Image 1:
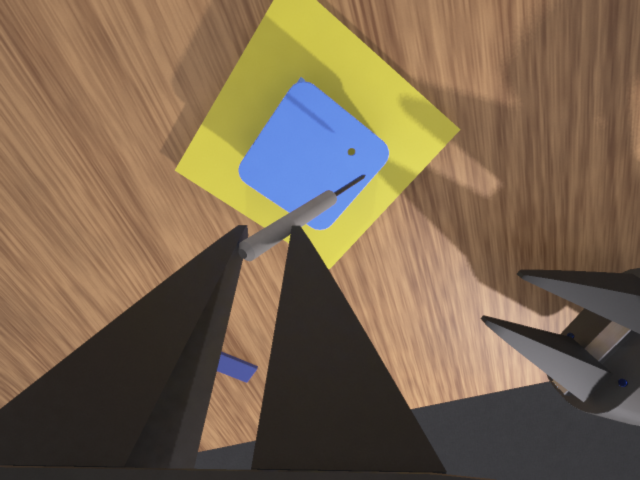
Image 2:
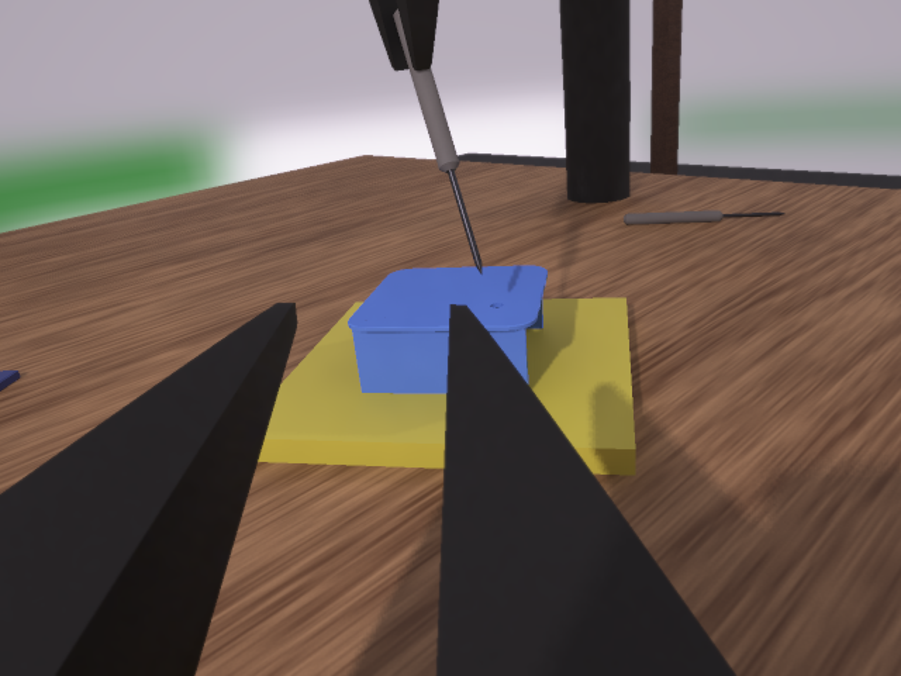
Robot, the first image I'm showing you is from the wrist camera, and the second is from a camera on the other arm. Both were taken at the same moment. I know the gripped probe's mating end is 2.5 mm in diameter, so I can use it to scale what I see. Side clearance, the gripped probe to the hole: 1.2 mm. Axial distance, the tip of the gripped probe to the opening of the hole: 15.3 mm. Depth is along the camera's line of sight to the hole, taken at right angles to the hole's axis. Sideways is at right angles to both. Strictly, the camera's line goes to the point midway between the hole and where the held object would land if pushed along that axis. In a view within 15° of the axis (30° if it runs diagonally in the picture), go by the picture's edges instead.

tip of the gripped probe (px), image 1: [365, 174]
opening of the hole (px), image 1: [351, 152]
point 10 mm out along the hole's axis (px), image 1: [353, 157]
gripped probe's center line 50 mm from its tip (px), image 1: [319, 204]
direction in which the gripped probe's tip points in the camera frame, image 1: [0.53, -0.40, 0.75]
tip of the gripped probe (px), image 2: [481, 274]
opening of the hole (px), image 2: [496, 305]
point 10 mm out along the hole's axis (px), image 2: [495, 279]
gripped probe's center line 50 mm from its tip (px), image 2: [442, 142]
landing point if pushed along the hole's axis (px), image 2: [485, 315]
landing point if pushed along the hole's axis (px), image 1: [362, 166]
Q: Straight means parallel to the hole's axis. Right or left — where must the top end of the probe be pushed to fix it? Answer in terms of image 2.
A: It must be pushed to the right.
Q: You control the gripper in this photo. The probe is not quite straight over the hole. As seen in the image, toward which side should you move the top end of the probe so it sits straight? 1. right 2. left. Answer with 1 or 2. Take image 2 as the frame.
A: 1
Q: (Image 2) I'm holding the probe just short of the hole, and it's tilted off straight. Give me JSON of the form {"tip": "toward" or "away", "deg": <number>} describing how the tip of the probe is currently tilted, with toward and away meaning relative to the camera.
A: {"tip": "toward", "deg": 29}
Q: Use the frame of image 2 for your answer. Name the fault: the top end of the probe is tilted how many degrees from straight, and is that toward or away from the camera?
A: 29 degrees away from the camera
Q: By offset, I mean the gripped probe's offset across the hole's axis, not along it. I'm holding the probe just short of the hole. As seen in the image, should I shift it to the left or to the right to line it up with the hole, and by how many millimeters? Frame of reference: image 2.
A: To the right, 4.5 mm
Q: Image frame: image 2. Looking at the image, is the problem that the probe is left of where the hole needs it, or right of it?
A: It's left of it.
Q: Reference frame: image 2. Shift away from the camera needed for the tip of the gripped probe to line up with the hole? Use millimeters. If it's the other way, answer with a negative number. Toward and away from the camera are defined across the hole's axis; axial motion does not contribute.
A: 10.0
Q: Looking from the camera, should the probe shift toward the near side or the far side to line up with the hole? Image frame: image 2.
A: Far side
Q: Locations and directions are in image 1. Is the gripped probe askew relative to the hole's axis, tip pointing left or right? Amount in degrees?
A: right, 28°
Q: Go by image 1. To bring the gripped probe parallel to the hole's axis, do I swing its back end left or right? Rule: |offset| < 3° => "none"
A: right
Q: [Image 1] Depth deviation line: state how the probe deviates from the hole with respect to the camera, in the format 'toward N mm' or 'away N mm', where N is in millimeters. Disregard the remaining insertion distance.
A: away 10.5 mm
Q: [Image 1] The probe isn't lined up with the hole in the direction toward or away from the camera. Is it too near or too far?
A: Too far
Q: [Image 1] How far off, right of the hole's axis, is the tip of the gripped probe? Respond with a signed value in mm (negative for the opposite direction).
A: 3.4
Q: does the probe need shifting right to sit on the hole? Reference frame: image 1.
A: no
